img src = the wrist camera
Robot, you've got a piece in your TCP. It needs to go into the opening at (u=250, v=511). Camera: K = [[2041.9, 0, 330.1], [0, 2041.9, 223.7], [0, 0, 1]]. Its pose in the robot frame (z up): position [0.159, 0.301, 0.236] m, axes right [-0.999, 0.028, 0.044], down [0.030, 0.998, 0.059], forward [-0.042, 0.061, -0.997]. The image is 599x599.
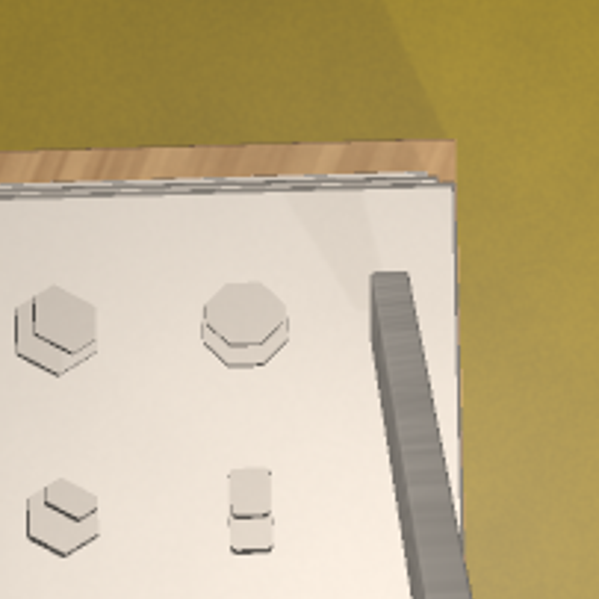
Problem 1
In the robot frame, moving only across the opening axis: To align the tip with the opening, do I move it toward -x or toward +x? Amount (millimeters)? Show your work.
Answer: Move to the right ≈ -13.1 mm, along [-1.00, 0.03, 0.00]
Move toward the bottom of the picture ≈ 20.2 mm, along [0.03, 1.00, 0.00]
x: -13.1 × -1.0 + 20.2 × 0.03 = 13.7 mm
Final answer: +x, 13.7 mm
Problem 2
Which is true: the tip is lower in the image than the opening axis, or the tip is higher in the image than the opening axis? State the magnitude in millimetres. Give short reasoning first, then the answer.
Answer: Tip at (388, 304), opening at (250, 511)
Gap along the axis ≈ 2.7 mm
Pushed straight in, it lands at (386, 301)
Its miss has a component of 209.0 px toward the top of the picture
Scale that way ≈ 10.34 px/mm
Offset = 209.0 / 10.34 = 20.2 mm
Final answer: higher, 20.2 mm
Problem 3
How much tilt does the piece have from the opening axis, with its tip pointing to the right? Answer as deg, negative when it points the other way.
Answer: -2
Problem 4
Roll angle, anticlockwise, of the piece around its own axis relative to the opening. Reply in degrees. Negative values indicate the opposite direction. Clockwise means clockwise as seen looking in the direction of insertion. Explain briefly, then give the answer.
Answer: Across its tip, its midline runs from (374, 304) to (403, 303)
Matched to the opening, that would run from (374, 304) to (403, 303)
So it's rolled about 0°
Final answer: 0
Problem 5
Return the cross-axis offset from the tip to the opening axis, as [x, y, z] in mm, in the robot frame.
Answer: [13.7, 19.8, 0.0]
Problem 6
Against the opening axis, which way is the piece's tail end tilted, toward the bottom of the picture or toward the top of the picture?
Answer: down
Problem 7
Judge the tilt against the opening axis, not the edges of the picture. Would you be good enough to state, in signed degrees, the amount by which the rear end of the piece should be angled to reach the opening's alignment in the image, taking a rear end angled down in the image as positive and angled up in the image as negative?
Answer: -26°
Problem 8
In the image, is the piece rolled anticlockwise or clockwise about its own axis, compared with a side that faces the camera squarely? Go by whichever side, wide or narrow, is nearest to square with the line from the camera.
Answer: clockwise
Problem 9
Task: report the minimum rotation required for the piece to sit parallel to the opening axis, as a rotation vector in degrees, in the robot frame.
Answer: [26, 1, 0]
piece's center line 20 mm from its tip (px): (410, 426)
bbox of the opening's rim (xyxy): [227, 467, 273, 554]
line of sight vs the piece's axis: 32°
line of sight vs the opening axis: 11°
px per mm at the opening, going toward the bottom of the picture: 10.3
